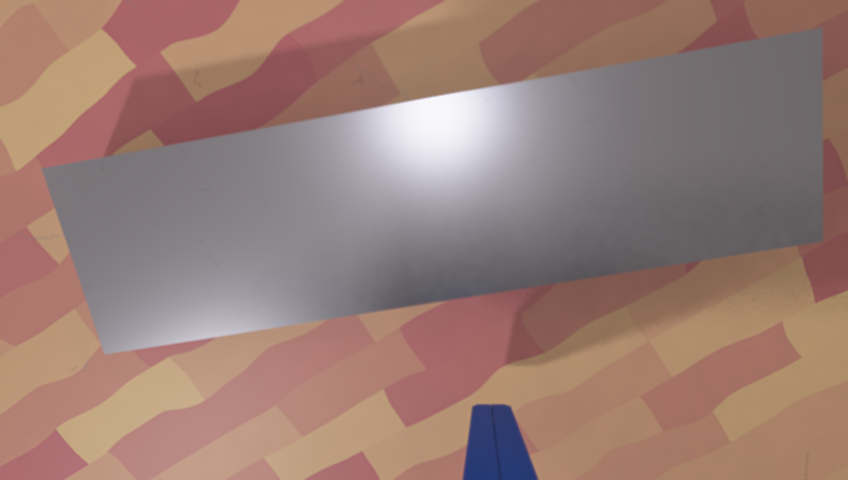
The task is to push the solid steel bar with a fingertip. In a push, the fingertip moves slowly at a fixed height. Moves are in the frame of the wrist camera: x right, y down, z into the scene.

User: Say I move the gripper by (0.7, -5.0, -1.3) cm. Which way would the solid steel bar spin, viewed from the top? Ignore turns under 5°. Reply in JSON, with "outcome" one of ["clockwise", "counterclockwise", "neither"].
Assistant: {"outcome": "counterclockwise"}

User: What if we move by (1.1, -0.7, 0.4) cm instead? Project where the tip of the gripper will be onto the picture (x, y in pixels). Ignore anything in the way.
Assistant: (541, 377)

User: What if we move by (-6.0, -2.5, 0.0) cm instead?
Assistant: (190, 295)

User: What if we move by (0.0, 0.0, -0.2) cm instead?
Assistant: (490, 421)

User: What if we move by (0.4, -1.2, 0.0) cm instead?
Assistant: (511, 360)
